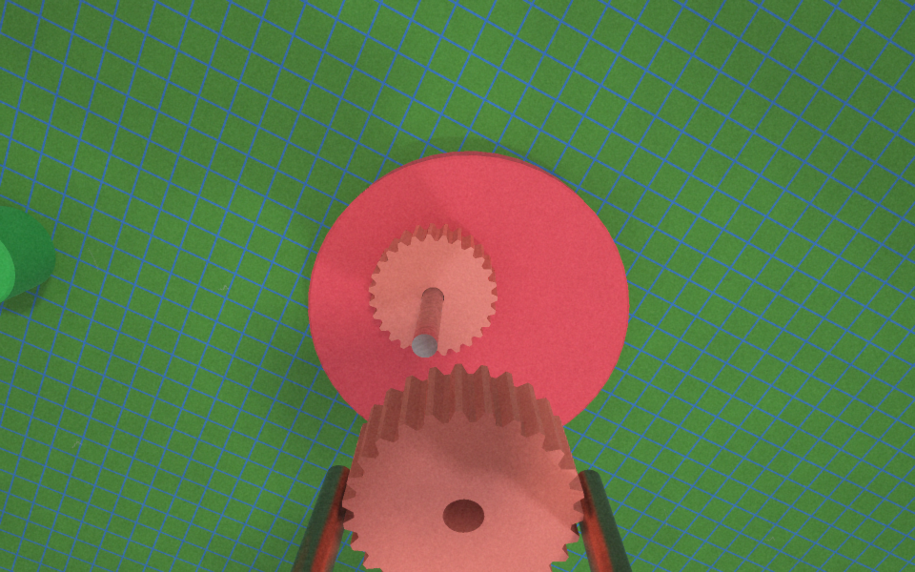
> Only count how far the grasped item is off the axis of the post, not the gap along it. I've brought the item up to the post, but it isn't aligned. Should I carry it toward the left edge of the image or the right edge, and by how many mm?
The left edge, 11 mm
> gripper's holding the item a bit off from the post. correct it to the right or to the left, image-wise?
to the left
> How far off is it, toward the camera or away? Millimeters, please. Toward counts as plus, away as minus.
-4 mm
